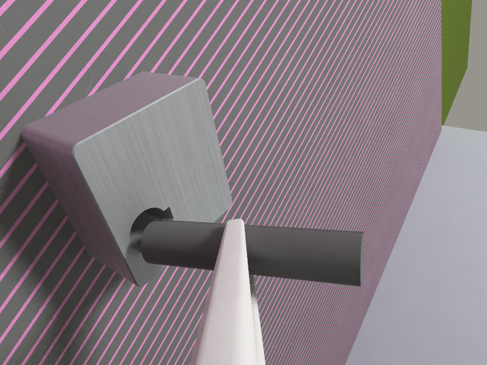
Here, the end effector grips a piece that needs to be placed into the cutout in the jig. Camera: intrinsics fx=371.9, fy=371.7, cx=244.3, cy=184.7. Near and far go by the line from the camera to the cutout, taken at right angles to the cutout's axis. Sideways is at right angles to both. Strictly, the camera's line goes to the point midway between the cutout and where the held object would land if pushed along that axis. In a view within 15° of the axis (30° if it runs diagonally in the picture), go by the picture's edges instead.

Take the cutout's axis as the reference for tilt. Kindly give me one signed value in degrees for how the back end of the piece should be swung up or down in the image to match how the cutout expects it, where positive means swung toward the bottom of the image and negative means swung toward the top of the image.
+18.7°
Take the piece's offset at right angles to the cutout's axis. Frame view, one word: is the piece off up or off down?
down
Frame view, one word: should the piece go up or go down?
up
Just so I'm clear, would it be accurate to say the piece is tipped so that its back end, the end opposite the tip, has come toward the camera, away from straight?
No
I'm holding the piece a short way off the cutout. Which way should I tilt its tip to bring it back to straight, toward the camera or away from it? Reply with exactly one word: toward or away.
away
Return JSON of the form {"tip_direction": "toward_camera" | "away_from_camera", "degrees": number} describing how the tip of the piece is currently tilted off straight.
{"tip_direction": "toward_camera", "degrees": 8.8}
